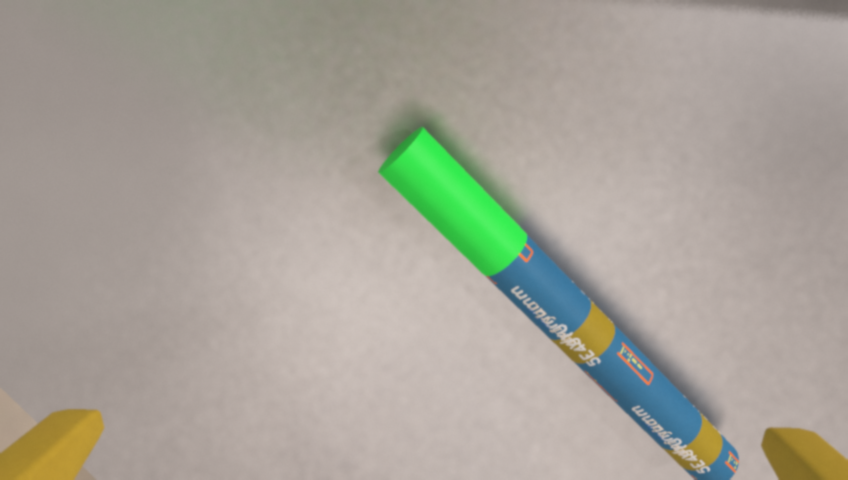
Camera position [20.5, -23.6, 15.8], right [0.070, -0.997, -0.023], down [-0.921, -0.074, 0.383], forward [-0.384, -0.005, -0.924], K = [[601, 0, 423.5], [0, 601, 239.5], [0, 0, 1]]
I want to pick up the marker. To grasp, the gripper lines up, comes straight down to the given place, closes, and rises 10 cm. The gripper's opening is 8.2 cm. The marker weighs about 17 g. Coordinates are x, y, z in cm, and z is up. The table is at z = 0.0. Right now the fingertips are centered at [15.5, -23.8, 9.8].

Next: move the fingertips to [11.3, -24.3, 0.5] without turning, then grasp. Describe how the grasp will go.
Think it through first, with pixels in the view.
Open fingertips: [299, 330] and [578, 336]
Their height above the table: 0.5 cm
Way in: a finger hits the marker at [594, 352].
Answer: A finger hits the marker on the way in.

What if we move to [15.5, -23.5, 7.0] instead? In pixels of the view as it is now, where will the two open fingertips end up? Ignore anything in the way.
[172, 308] and [660, 319]

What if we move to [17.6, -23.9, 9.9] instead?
[79, 274] and [829, 291]
